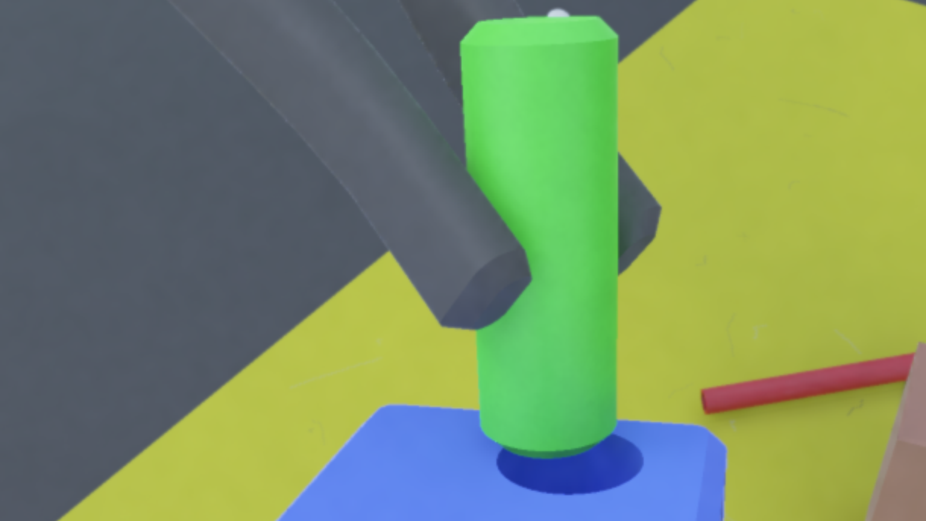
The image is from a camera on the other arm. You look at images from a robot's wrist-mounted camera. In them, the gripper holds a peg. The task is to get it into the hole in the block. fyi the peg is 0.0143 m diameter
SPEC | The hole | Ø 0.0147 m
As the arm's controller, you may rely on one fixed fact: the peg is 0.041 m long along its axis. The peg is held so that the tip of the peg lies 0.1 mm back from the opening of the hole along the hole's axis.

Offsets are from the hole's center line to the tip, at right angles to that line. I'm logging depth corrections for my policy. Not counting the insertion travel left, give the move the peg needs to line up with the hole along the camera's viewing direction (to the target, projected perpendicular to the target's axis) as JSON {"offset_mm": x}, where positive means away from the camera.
{"offset_mm": -5}

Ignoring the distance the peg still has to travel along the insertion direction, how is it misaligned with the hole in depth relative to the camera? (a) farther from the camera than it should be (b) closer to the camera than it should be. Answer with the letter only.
a

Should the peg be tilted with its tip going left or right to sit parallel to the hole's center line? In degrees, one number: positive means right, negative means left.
0
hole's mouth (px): (569, 459)
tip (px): (548, 434)
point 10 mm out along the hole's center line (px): (568, 366)
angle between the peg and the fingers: 47°
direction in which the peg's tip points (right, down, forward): [0.04, 0.93, 0.36]
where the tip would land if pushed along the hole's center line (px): (548, 436)
